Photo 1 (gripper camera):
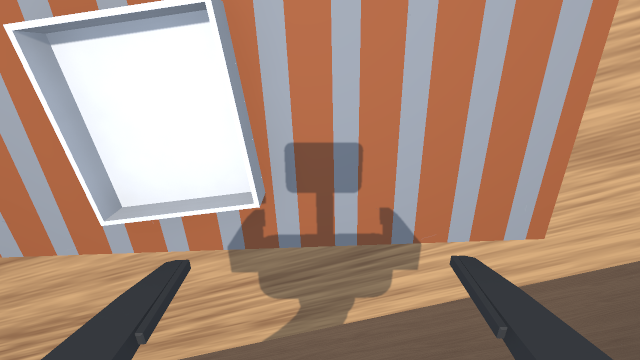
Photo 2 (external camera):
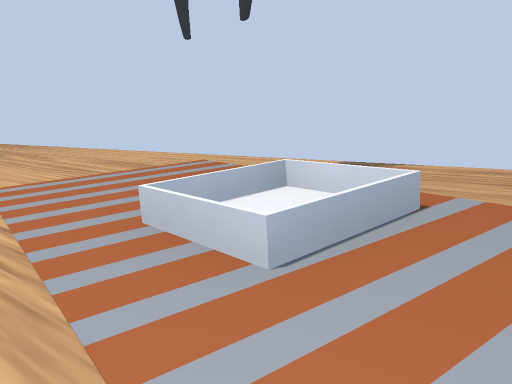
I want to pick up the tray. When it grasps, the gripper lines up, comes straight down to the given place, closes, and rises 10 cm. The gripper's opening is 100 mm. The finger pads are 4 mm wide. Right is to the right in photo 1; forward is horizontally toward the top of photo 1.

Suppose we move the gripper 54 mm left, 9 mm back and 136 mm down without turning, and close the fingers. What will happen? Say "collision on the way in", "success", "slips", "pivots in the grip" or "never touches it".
success

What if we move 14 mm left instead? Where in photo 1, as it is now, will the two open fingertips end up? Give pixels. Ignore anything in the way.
[153, 263] and [413, 259]

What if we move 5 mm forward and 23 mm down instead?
[209, 222] and [430, 218]

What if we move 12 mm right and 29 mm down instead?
[240, 223] and [448, 220]

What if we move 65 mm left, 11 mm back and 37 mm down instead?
[96, 235] and [290, 232]

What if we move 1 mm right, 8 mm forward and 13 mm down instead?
[203, 228] and [442, 224]

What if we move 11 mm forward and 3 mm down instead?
[189, 235] and [451, 231]
